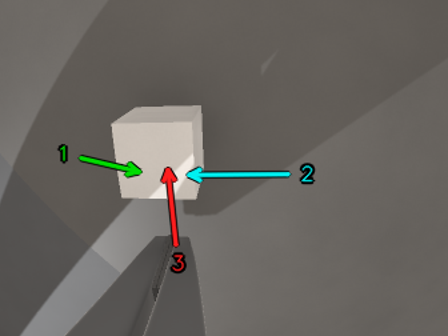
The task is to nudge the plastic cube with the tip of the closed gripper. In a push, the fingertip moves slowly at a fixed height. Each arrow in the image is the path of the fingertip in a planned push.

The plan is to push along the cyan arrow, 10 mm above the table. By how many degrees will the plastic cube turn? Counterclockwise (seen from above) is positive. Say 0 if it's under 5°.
-33
